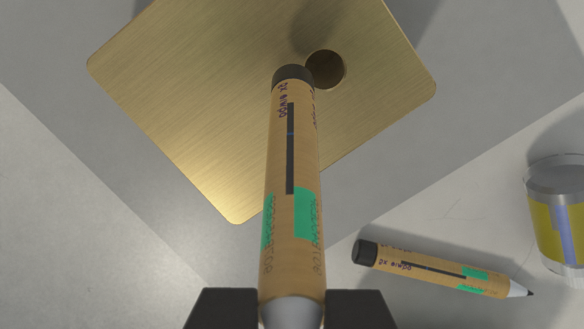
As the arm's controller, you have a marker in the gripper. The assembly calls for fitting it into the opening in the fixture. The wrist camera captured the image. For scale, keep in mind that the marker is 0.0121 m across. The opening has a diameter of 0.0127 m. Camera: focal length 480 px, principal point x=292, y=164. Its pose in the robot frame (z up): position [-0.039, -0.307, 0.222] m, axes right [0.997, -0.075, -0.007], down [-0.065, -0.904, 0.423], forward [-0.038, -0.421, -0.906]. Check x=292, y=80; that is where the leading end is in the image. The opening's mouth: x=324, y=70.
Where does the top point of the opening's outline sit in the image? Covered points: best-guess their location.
x=325, y=49
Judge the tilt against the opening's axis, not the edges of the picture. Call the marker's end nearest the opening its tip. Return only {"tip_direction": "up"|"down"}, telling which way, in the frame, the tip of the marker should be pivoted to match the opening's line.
{"tip_direction": "down"}
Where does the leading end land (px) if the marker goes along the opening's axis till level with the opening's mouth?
x=293, y=70
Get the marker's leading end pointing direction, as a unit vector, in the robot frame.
[0.02, 0.26, -0.97]
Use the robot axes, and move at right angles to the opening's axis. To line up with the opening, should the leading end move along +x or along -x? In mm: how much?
+x, 9.8 mm
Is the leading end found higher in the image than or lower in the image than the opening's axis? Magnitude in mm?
lower, 0.1 mm
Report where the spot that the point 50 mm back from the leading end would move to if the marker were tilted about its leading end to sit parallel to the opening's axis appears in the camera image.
x=291, y=149
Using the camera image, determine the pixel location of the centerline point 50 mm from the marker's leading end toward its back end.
x=292, y=203
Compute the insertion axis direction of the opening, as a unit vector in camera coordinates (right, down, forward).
[0.01, -0.42, 0.91]
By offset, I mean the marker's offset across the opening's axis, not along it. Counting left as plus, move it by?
-9.8 mm
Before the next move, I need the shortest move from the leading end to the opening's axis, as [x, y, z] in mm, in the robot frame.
[9.8, -0.6, 0.0]
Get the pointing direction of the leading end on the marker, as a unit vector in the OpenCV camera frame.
[0.00, -0.64, 0.77]
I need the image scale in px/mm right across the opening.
3.2
